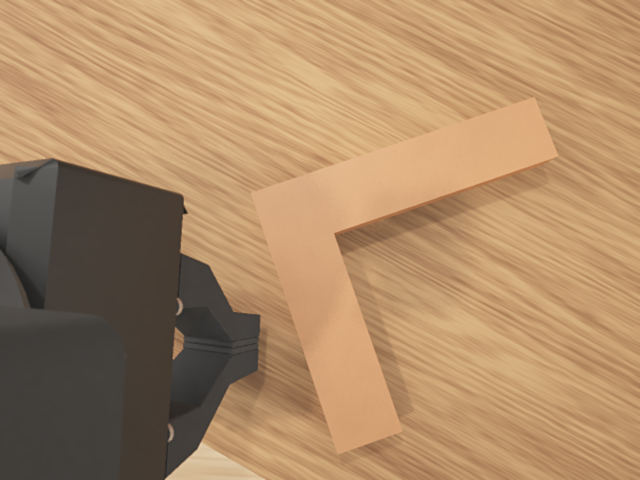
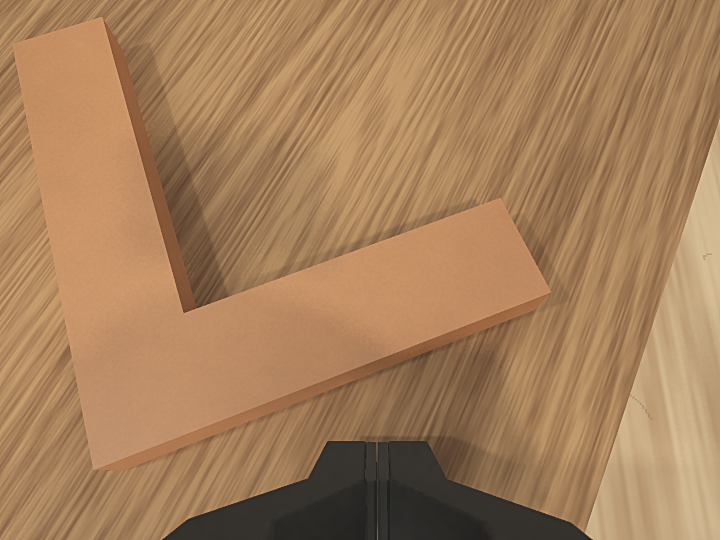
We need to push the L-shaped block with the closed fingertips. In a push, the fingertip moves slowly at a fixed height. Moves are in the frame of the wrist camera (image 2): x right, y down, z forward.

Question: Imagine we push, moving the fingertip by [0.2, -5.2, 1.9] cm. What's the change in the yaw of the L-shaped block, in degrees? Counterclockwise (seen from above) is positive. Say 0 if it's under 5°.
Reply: 24
